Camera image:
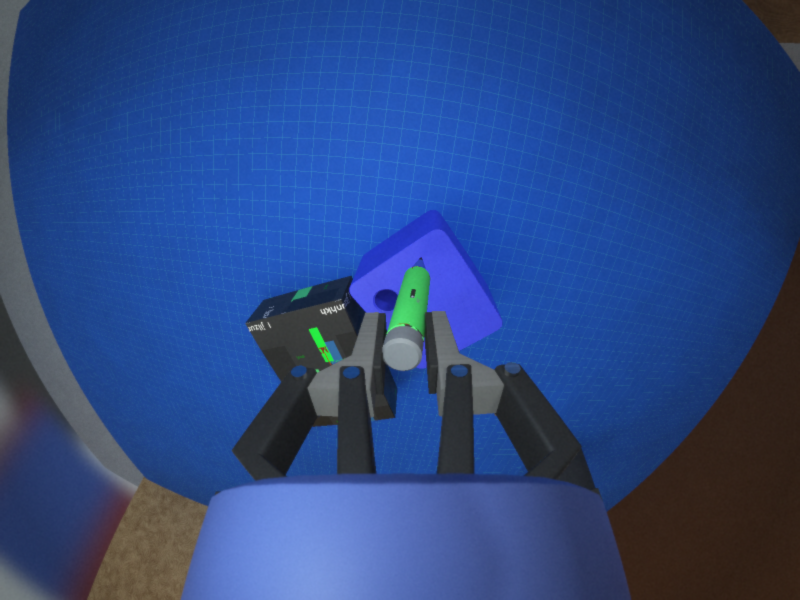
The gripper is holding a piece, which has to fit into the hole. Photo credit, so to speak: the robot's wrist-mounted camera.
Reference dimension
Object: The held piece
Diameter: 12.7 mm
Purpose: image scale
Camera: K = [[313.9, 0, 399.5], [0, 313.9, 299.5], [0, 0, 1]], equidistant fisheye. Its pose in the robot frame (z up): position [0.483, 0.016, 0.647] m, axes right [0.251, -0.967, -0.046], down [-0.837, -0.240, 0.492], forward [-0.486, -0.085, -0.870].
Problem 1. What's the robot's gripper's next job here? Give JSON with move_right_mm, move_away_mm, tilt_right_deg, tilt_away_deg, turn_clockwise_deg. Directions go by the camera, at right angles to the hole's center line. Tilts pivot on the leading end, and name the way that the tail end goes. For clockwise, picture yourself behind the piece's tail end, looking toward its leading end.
{"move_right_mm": -17.8, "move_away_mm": 31.6, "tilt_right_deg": 5, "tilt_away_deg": 2, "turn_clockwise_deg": 0}
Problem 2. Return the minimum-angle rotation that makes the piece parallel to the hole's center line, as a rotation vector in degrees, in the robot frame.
[5, -1, 0]
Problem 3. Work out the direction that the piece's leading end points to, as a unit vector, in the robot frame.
[-0.02, -0.09, -1.00]
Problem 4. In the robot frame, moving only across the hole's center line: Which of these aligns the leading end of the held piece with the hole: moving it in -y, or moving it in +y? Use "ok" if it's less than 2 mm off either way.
+y
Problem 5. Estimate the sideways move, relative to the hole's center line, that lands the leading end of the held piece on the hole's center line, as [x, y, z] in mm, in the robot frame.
[-34.3, 11.8, 0.0]
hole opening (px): [386, 301]
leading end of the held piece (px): [421, 258]
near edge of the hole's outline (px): [387, 290]
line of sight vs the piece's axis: 20°
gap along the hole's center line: 3 mm
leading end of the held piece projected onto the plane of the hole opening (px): [420, 256]
